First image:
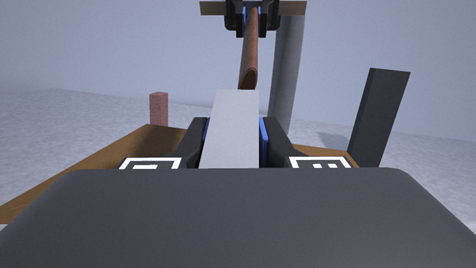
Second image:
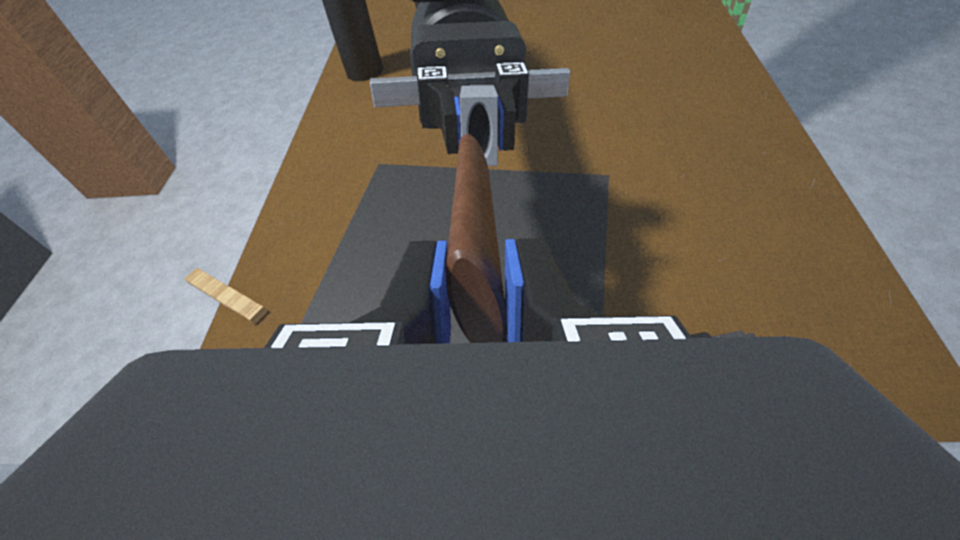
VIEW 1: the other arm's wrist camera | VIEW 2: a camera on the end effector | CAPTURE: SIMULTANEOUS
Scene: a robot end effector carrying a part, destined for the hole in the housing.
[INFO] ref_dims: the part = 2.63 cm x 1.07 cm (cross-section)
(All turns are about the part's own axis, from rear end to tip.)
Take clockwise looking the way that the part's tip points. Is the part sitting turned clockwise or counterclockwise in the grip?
Counterclockwise
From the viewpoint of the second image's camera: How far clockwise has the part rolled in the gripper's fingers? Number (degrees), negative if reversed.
-15.7
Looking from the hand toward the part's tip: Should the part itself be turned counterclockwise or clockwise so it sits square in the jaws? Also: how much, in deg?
Clockwise, 15.7°
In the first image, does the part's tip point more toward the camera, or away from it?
Toward
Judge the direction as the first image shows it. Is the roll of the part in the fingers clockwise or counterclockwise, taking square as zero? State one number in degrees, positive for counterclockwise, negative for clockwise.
-15.7
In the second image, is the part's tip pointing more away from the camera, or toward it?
Away
